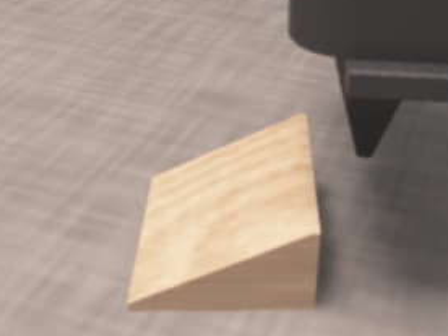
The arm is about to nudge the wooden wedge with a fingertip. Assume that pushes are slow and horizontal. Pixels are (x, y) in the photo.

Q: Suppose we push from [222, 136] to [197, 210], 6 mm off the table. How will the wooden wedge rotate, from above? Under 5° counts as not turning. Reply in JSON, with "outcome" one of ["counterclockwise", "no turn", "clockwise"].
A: {"outcome": "counterclockwise"}
